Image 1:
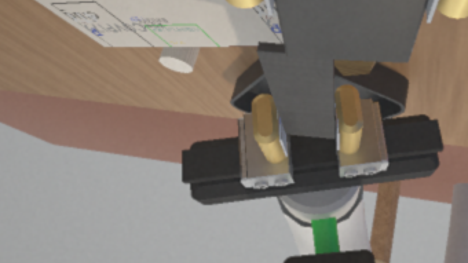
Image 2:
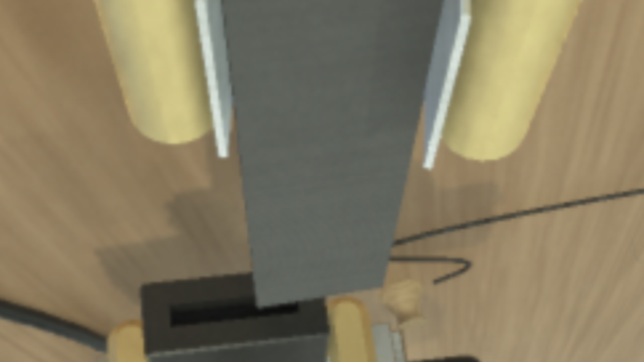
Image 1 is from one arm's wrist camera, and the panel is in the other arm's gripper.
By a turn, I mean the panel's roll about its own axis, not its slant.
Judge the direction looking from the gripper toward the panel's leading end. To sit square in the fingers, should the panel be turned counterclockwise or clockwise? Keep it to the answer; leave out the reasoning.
clockwise
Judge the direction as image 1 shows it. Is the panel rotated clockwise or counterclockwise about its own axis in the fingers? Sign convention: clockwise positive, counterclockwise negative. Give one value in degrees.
13.0
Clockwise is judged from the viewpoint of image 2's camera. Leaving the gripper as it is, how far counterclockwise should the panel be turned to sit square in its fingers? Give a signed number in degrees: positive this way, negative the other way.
-13.0
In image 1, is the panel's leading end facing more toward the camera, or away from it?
toward
